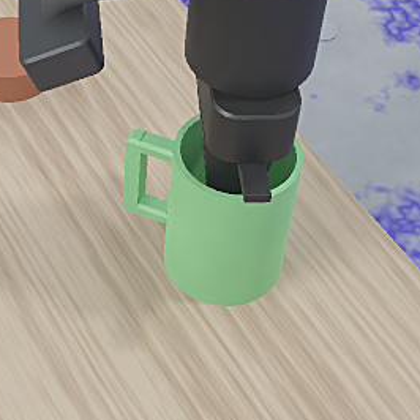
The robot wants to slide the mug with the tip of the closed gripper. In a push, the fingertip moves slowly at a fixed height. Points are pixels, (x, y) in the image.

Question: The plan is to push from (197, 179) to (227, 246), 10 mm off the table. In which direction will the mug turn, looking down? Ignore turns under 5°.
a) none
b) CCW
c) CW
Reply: c
